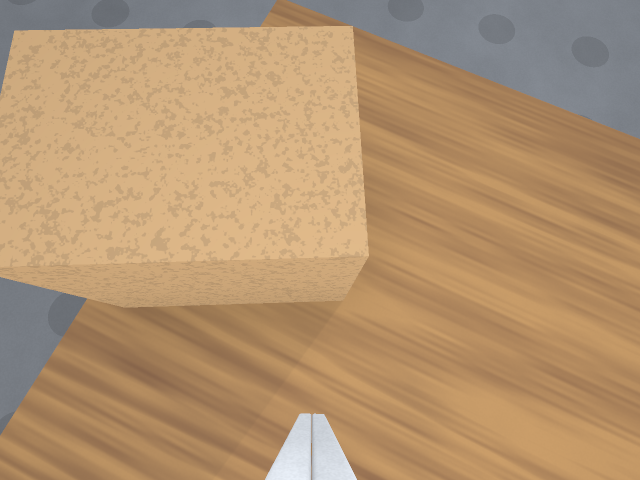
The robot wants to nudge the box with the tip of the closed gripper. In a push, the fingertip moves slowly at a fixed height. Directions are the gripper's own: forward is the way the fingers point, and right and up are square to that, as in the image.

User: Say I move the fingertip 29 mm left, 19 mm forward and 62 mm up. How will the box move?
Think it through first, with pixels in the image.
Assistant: The push goes from (311, 424) to (235, 236).
In the image, it goes mostly up.
The center of mass is at (215, 195). Projected to the push's height, it's at (217, 199).
The push's line passes through the center of mass.
Pushing up, through the center of mass, slides it with almost no turn.
Answer: It slides along with almost no turn.

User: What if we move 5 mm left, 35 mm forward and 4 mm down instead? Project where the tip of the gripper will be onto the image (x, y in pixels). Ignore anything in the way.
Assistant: (299, 394)

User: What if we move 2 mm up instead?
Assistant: (311, 419)

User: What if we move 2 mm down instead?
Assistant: (311, 429)

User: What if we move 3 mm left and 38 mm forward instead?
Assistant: (305, 381)

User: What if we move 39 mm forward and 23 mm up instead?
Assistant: (312, 327)
